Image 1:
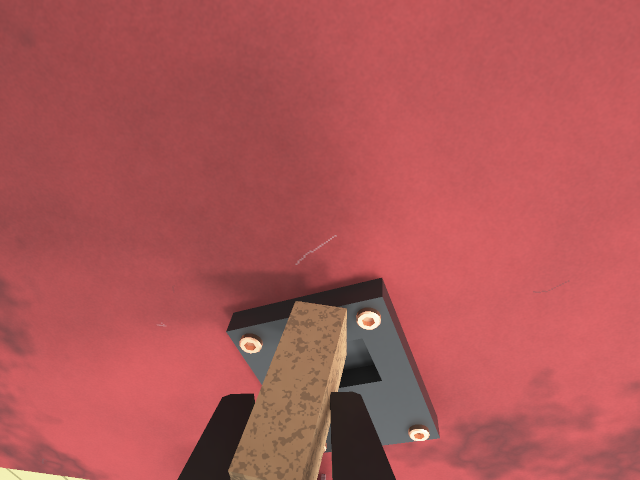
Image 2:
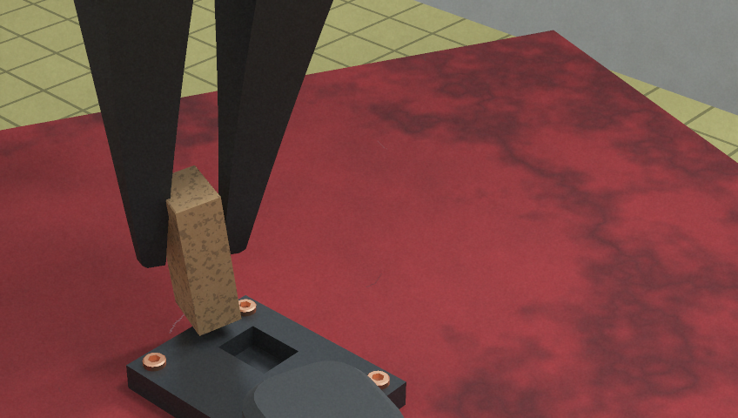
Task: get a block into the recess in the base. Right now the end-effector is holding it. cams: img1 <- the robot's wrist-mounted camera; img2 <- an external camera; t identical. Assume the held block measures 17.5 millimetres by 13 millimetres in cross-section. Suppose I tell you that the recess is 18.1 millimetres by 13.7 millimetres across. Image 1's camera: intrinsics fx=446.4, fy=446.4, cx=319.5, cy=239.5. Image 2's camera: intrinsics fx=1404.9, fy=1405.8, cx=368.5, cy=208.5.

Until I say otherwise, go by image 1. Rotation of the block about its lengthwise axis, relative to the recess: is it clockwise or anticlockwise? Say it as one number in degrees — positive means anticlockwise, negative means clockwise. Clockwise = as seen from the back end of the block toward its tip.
-20
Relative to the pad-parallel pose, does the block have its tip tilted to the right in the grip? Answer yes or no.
Yes
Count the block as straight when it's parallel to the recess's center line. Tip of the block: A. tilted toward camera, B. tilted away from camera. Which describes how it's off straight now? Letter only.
A
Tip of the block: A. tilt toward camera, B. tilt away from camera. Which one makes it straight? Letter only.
B
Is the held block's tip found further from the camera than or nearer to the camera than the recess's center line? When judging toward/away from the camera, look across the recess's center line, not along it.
Nearer
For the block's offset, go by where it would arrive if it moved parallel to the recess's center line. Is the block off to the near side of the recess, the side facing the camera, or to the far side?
near
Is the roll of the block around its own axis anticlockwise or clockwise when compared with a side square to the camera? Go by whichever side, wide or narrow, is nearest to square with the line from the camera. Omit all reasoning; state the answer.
Anticlockwise
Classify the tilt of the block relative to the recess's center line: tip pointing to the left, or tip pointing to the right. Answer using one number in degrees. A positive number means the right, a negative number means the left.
7
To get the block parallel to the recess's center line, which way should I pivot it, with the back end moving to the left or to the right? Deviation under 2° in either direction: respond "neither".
Right
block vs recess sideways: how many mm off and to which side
8.5 mm, left
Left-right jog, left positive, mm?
-8.5 mm
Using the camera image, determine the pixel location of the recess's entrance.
(349, 364)
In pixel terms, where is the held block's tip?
(322, 327)
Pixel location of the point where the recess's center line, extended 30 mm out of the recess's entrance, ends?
(343, 465)
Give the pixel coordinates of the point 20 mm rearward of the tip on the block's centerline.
(301, 393)
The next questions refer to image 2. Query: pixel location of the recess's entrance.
(258, 349)
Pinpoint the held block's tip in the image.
(208, 311)
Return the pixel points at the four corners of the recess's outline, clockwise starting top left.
(218, 347), (252, 325), (298, 351), (264, 373)
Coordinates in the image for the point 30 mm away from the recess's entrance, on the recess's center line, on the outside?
(255, 259)
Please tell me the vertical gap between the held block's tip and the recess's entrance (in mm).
4.1
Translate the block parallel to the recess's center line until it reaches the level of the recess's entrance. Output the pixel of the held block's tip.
(209, 322)
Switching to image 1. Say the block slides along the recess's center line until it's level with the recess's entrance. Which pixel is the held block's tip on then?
(323, 316)
